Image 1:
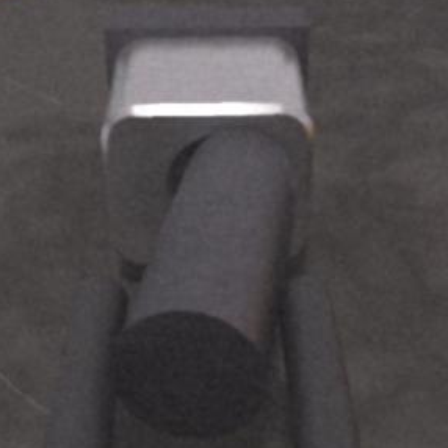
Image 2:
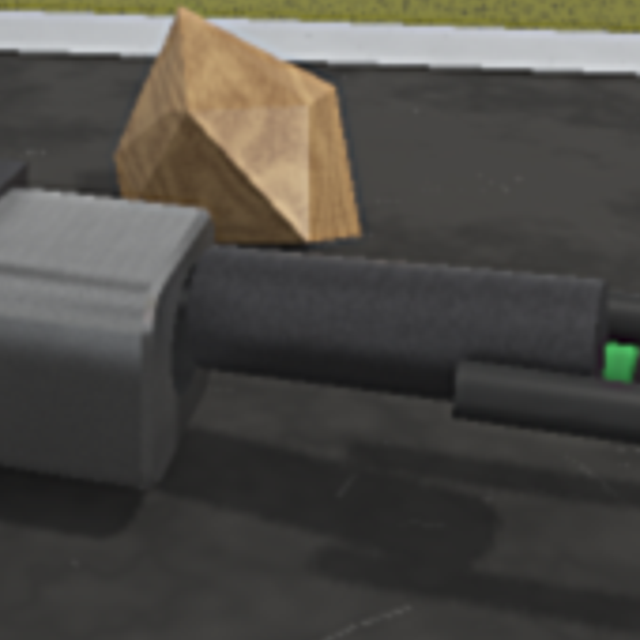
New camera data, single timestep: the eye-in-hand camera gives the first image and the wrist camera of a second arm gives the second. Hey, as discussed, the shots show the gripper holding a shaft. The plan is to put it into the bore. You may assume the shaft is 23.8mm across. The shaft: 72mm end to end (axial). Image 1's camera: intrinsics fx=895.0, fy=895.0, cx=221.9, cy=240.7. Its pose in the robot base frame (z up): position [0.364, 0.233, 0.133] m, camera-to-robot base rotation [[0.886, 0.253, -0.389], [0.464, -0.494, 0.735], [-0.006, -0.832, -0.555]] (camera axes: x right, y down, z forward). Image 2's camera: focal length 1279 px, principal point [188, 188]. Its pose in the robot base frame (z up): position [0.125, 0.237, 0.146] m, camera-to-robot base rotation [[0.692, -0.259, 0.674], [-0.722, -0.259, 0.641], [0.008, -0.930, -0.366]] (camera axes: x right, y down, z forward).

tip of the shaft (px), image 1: [240, 180]
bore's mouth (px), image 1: [222, 185]
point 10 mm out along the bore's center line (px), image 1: [223, 208]
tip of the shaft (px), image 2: [211, 307]
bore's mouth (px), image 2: [189, 328]
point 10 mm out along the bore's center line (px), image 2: [240, 335]
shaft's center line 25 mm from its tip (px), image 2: [336, 321]
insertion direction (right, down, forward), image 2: [-0.97, -0.10, 0.24]
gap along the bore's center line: 3.2 mm
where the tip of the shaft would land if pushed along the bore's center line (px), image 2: [195, 305]
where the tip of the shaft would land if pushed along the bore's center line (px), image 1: [240, 173]

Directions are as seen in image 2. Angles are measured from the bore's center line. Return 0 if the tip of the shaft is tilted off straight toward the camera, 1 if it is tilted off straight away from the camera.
1

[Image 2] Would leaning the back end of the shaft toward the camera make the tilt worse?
Yes

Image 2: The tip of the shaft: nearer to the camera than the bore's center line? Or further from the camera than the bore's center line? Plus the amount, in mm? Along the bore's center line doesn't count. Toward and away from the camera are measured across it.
2.1 mm further

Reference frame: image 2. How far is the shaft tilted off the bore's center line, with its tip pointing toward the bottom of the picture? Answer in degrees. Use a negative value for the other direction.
+1
